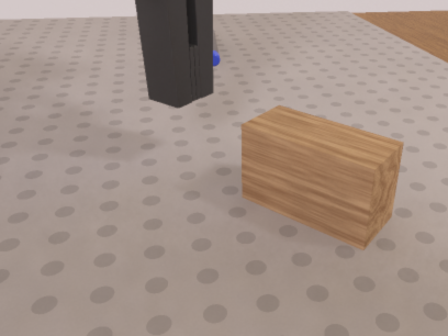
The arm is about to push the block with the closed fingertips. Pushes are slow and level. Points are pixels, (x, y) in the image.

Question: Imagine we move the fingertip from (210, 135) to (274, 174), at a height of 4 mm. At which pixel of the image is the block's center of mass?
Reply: (317, 171)

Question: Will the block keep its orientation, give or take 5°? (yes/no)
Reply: yes
